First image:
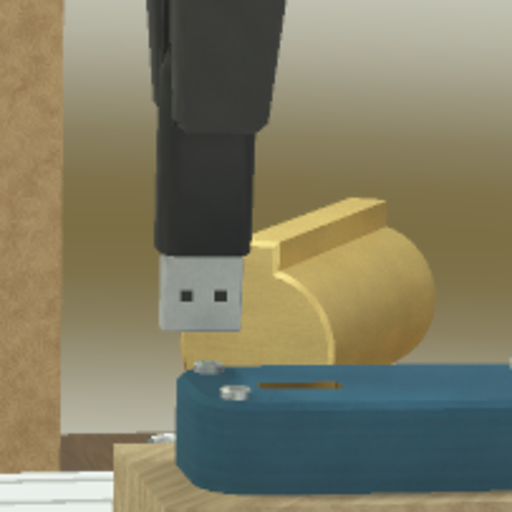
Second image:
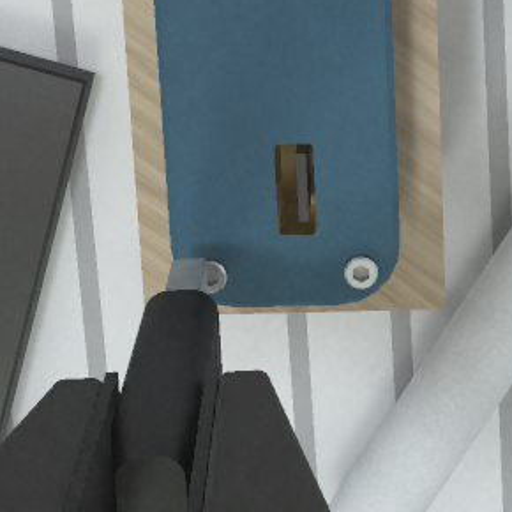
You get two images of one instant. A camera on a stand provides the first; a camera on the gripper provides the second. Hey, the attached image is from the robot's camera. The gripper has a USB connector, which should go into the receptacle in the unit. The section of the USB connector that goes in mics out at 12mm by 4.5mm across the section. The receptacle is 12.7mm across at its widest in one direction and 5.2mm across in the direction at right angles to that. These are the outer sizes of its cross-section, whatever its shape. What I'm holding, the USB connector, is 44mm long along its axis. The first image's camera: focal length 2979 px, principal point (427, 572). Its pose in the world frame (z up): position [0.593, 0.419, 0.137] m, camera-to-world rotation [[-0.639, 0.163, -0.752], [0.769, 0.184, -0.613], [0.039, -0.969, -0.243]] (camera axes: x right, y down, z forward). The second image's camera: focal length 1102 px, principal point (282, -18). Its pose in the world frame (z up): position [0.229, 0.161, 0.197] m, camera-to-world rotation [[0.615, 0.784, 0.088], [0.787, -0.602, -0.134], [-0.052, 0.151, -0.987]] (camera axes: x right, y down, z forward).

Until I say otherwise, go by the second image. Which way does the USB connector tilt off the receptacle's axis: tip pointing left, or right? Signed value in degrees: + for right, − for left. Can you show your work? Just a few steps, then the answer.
Tip at (192, 301)
30 mm back along its center line: (168, 425)
If it were straight, that would be at (153, 426)
The difference has a component of 13.9 px right
At about 9.54 px/mm, that's 13.9 / 9.54 = 1.5 mm
Its rear end leans asin(1.5 / 30) = 3° that way, so its tip points left
Answer: -3

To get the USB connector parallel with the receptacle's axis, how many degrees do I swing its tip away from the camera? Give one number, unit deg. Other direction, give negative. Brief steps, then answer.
If it were straight, the USB connector would be seen about 26° from end-on
It's seen about 25° from end-on
Its rear end leans 26 - 25 = 1° closer to the camera, so its tip points farther from the camera
Answer: -1

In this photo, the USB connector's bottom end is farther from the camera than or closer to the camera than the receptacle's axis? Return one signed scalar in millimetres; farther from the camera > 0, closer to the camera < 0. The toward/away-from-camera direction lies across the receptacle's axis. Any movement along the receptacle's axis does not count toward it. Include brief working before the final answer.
The second image: tip at (192, 301), receptacle at (295, 189)
The first image: tip at (199, 329), receptacle at (300, 385)
Let g be the gap along the axis, d the offset away from the second image's camera, and s the offset to the right in the second image
s ≈ -10.2 mm
In the second image it looks 16.0 mm out along the axis: 0.33 g + 0.94 d + 0.1 s = 16.0
In the first image it looks 8.0 mm out along the axis: 0.98 g + 0.01 d - 0.18 s = 8.0
Solving: g = 6.1 mm, d = 16.0 mm
Answer: 16.0

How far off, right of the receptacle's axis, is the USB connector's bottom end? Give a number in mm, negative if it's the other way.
-10.2

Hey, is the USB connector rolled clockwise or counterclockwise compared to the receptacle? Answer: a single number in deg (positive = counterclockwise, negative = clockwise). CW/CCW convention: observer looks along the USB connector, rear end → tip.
0

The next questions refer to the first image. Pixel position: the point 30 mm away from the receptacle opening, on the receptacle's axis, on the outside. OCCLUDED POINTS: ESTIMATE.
(305, 184)

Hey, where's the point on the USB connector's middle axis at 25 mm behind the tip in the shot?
(205, 165)

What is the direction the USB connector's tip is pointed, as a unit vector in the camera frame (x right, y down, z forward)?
[-0.05, 0.96, 0.29]

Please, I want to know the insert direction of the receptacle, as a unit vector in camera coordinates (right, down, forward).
[-0.04, 0.97, 0.24]

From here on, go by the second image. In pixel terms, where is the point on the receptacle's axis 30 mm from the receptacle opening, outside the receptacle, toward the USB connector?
(284, 283)

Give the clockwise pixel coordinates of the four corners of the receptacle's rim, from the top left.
(273, 144), (312, 143), (317, 234), (278, 235)

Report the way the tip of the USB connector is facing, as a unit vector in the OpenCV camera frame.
[0.00, -0.15, 0.99]

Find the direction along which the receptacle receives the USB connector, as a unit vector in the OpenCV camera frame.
[0.05, -0.15, 0.99]

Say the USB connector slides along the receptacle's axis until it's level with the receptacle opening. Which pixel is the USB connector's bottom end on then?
(197, 281)

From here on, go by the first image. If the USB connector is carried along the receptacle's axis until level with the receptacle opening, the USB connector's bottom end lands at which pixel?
(198, 369)
